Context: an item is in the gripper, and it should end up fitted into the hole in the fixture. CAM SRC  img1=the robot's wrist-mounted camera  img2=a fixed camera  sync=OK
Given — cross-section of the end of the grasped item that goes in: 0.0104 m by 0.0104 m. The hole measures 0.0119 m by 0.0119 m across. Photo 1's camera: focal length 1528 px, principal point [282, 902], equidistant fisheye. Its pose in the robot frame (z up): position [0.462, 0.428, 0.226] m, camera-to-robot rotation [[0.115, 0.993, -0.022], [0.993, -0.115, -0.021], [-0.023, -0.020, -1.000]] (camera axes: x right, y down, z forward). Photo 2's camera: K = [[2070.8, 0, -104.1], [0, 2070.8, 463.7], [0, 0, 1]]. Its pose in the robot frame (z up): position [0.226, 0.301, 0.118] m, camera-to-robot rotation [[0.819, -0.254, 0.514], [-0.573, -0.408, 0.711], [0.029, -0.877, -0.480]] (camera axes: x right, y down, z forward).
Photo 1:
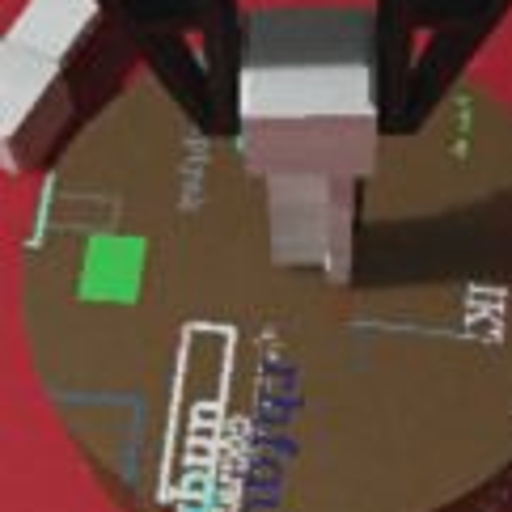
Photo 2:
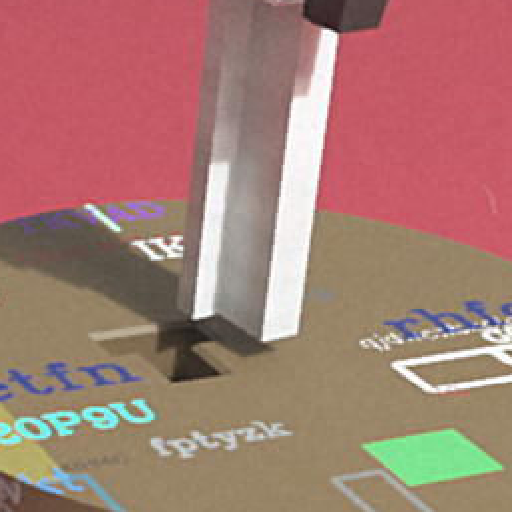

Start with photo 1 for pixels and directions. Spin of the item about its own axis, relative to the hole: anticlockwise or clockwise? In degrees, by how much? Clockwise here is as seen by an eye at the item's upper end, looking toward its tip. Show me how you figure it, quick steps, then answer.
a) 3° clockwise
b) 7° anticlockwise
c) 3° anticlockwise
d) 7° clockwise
Across its tip, its midline runs from [273, 251] to [348, 251]
Matched to the hole, that would run from [273, 247] to [348, 255]
So it's rolled about 7° anticlockwise
=> b
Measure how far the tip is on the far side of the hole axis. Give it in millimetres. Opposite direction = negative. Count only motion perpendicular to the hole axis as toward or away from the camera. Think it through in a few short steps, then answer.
Photo 1: tip at [310, 251], hole at [320, 208]
Photo 2: tip at [247, 319], hole at [172, 351]
Let g be the gap along the axis, d the offset away from photo 1's camera, and s the offset to the right in photo 1
s ≈ -1.3 mm
In photo 1 it looks -6.1 mm out along the axis: 0.46 g + 0.89 d + 0.01 s = -6.1
In photo 2 it looks 3.9 mm out along the axis: 0.91 g - 0.26 d + 0.34 s = 3.9
Solving: g = 2.5 mm, d = -8.1 mm
=> -8.1
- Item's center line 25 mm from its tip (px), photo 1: [309, 167]
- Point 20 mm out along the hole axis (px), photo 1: [320, 141]
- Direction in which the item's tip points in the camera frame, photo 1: [0.02, 0.02, 1.00]
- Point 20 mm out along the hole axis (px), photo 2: [192, 165]
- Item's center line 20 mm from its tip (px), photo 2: [270, 134]
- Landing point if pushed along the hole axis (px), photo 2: [244, 342]
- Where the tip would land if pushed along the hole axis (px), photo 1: [310, 259]
